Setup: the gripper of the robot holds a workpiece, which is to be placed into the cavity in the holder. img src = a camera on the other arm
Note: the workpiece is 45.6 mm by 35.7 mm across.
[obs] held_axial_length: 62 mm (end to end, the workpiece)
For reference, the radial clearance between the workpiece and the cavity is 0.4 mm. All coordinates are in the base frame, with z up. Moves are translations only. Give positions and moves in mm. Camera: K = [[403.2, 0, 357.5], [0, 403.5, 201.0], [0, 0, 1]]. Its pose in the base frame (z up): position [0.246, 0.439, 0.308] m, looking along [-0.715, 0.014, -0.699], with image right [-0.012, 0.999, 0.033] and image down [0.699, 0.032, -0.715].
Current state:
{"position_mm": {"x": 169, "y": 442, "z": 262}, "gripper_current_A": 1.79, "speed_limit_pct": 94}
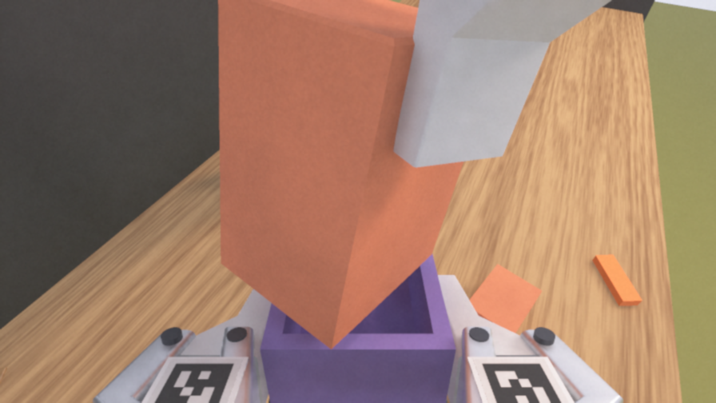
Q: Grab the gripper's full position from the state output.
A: {"x": 169, "y": 442, "z": 262}
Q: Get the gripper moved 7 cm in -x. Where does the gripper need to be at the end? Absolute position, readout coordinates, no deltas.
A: {"x": 99, "y": 442, "z": 262}
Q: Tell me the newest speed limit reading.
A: 94%
